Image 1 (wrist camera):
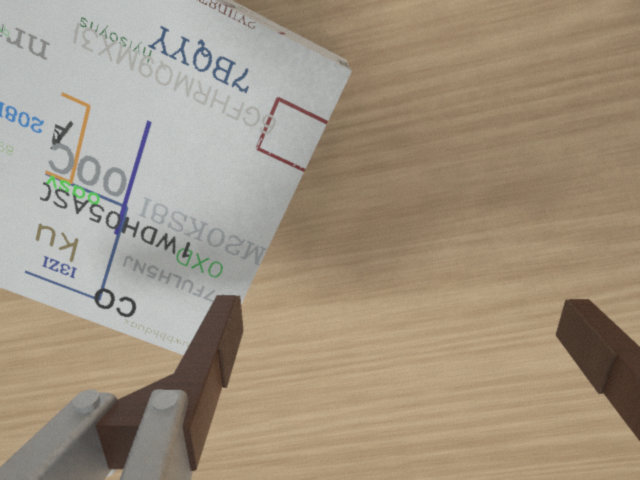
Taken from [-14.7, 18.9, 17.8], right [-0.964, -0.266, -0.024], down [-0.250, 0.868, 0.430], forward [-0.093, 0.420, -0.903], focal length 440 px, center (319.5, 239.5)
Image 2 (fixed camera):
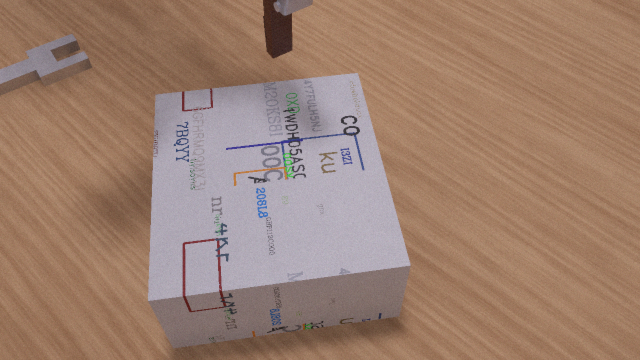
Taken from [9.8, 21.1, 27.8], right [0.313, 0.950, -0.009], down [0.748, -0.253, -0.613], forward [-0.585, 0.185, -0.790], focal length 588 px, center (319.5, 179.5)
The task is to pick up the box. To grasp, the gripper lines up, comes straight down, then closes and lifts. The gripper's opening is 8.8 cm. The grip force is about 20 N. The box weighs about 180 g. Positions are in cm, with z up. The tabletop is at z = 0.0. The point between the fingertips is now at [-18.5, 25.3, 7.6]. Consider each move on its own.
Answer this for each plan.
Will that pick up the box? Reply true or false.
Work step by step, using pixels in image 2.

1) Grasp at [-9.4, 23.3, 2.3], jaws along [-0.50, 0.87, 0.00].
Open fingertips: [190, 245] and [307, 147]
Their height above the table: 2.3 cm
Way in: a finger hits the box at [298, 106].
Answer: false

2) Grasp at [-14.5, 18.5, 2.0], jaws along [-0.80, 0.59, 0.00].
Open fingertips: [110, 209] and [183, 99]
Their height above the table: 2.0 cm
Way in: clear.
The fingers overlap it by 3.2 cm from their tips.
They meet a corner or a slope.
That's too steep for friction to hold.
Answer: false
